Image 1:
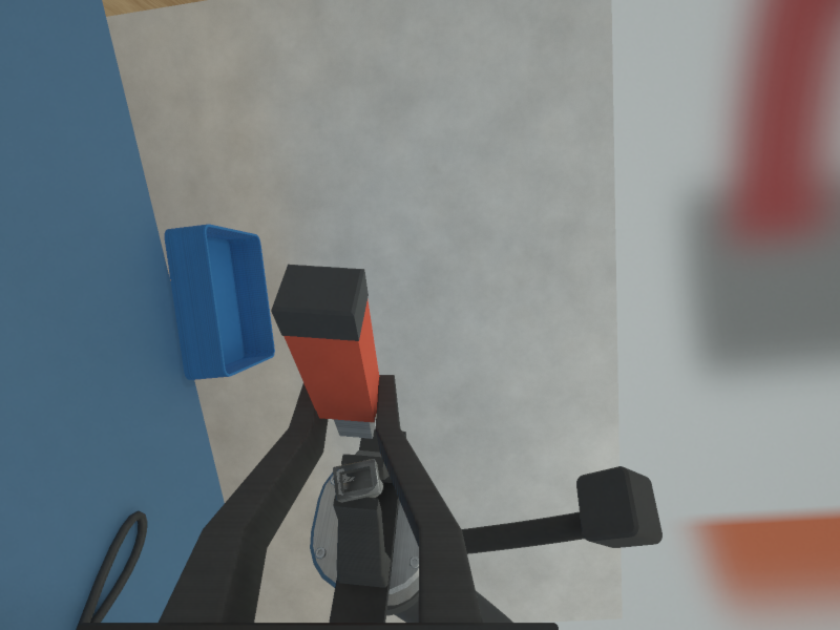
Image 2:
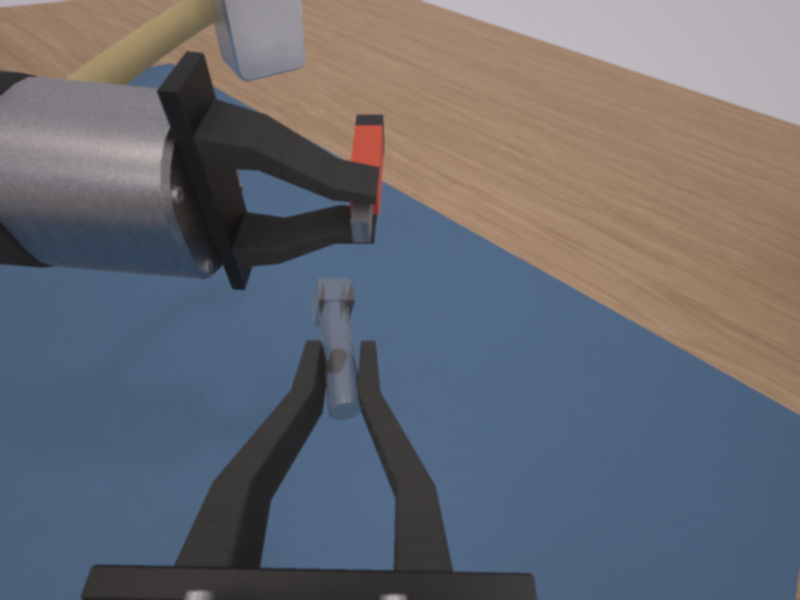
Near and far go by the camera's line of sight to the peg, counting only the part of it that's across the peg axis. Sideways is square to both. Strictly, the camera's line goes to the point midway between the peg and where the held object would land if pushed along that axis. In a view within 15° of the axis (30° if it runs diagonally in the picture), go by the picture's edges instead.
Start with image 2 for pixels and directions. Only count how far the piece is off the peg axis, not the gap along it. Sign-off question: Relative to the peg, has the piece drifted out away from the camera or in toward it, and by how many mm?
Out away from the camera, 4 mm
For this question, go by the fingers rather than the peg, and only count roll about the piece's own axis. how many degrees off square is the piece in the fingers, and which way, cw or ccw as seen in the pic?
16.6° cw
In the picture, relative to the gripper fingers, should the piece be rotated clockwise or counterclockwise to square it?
It should be rotated counterclockwise.
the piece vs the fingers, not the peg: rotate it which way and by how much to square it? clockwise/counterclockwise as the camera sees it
counterclockwise, 16.6°
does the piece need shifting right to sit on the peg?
yes
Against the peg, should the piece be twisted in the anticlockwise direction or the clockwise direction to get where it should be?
anticlockwise
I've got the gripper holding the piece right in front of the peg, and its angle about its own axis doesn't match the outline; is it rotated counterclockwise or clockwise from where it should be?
It's rotated 16.5° clockwise from where it should be.
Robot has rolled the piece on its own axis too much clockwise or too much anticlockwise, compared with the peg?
clockwise
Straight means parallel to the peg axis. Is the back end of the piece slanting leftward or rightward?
It slants rightward.
